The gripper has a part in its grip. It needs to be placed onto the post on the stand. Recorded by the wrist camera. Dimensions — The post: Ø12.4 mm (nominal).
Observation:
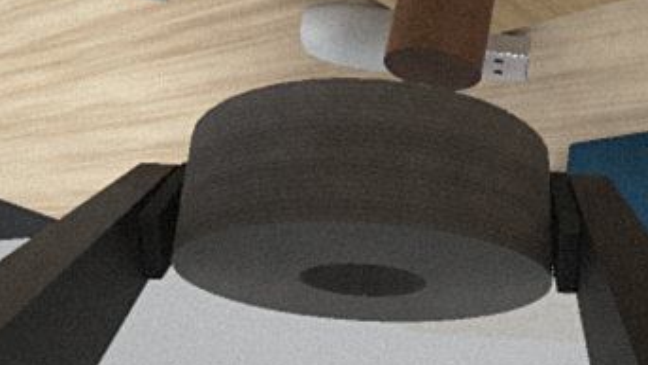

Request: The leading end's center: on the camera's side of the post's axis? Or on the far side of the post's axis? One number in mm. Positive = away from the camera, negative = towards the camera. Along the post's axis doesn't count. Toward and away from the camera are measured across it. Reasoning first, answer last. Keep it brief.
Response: Leading end at (371, 157), post at (432, 70)
Gap along the axis ≈ 12.4 mm
Pushed straight on, it lands at (390, 64)
Its miss has a component of 2.7 px away from the camera
Scale that way ≈ 3.24 px/mm
Offset = 2.7 / 3.24 = 0.8 mm
Answer: +0.8
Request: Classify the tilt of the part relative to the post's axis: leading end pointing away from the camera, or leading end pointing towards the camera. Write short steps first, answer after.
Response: If it were straight, the part would be seen about 72° from end-on
It's seen about 68° from end-on
Its back end leans 72 - 68 = 4° towards the camera, so its leading end points away from the camera
Answer: Away
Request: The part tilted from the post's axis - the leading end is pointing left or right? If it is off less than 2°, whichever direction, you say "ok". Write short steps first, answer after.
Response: Leading end at (371, 157)
10 mm back along its center line: (365, 237)
If it were straight, that would be at (353, 237)
The difference has a component of 11.7 px right
At about 8.66 px/mm, that's 11.7 / 8.66 = 1.4 mm
Its back end leans asin(1.4 / 10) = 8° that way, so its leading end points left
Answer: Left
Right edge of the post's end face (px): (480, 79)
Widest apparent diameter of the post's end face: 99 px
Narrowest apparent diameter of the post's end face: 40 px
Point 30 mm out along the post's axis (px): (385, 311)
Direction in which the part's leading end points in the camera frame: [0.04, -0.90, 0.44]
